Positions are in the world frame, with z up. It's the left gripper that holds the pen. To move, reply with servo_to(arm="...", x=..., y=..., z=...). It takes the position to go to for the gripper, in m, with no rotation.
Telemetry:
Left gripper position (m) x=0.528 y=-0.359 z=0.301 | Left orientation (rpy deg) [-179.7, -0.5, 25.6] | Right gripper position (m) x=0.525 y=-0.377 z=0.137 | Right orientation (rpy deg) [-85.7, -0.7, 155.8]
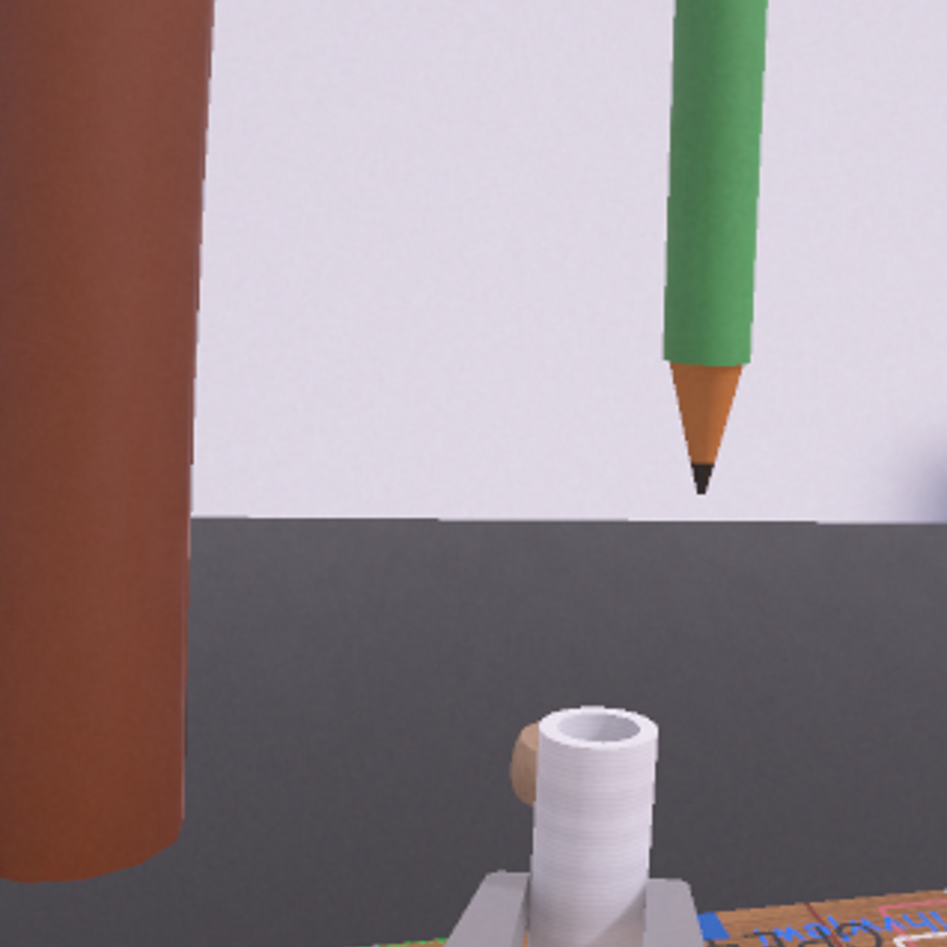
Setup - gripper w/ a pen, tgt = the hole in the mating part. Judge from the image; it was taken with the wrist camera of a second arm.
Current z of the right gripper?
0.137

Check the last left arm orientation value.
[-179.7, -0.5, 25.6]

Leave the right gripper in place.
servo_to(arm="right", x=0.525, y=-0.377, z=0.137)
